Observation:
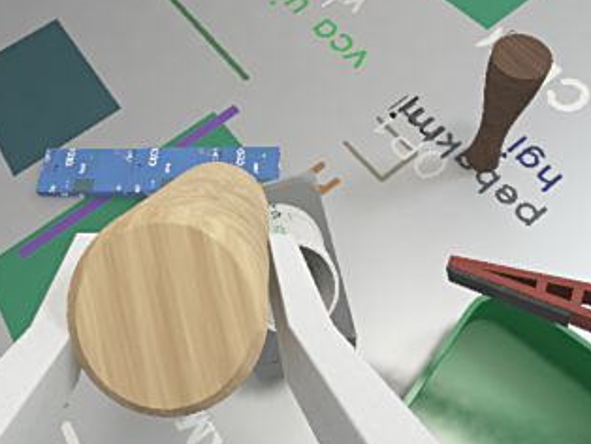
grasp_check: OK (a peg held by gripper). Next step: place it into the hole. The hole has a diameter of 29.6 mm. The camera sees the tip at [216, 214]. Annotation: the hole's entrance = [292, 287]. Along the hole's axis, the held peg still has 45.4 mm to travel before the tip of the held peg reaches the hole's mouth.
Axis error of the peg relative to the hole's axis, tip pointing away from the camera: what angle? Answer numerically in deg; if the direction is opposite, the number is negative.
5.8
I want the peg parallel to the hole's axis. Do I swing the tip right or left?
Left
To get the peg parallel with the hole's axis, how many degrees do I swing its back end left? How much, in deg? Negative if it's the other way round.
-3.7
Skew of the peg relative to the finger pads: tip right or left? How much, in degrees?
7.5° right
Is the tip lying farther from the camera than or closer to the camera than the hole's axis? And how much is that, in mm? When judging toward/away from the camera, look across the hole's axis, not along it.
41.1 mm closer
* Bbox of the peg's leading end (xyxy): [172, 169, 261, 260]
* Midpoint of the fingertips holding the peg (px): [185, 257]
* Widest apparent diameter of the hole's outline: 87 px
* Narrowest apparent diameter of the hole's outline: 85 px
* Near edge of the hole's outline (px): [283, 245]
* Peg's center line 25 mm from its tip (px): [207, 231]
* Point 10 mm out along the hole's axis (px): [296, 299]
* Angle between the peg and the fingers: 20.8°
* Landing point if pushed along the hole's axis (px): [217, 181]
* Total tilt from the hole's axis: 6.9°
